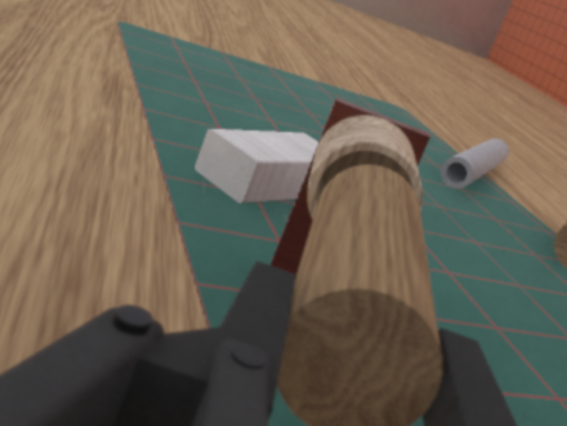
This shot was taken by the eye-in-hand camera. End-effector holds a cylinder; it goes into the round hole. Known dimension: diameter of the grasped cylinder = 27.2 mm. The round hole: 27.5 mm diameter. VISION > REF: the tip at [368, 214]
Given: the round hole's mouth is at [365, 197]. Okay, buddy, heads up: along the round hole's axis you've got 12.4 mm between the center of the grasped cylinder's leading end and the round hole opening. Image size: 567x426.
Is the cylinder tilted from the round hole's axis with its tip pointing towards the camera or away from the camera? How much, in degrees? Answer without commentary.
away, 2°

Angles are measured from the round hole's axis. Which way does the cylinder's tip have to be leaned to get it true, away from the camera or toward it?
Toward
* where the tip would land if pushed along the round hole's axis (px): [367, 199]
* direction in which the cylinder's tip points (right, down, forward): [0.04, -0.23, 0.97]

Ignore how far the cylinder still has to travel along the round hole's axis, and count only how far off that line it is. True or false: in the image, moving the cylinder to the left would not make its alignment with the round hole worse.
True

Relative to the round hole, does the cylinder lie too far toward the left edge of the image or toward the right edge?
It lies too far toward the right edge.

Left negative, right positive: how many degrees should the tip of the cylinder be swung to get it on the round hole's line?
-2°
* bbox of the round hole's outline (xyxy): [316, 150, 414, 243]
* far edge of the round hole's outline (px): [366, 243]
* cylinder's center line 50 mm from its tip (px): [362, 296]

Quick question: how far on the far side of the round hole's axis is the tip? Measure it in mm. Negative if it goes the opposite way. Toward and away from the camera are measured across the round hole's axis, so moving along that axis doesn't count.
0
